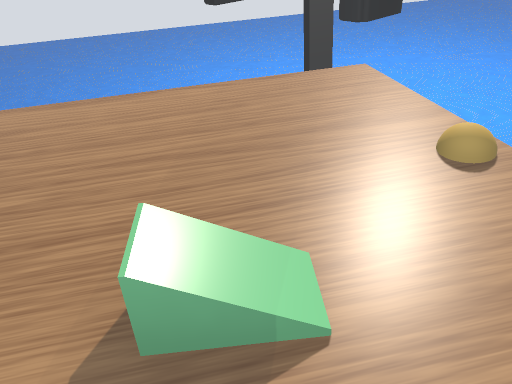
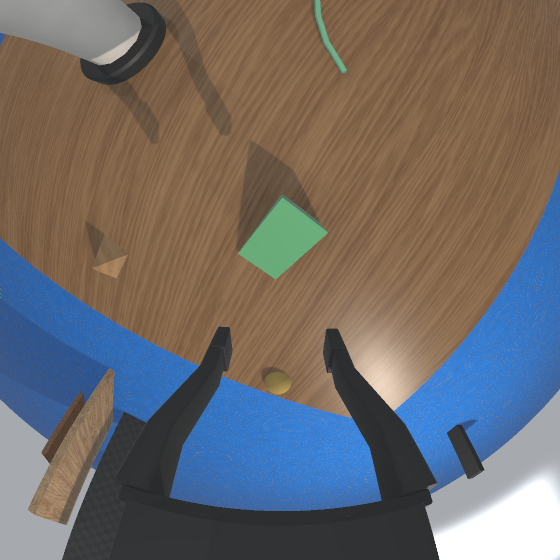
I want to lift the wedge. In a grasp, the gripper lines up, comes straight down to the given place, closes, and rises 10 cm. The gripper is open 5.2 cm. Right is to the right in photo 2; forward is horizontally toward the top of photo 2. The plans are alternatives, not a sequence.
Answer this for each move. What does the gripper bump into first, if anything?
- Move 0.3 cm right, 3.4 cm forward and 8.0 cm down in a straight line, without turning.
The wedge
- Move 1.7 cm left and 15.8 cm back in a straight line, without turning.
Nothing
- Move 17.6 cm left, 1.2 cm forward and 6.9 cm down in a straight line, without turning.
Nothing
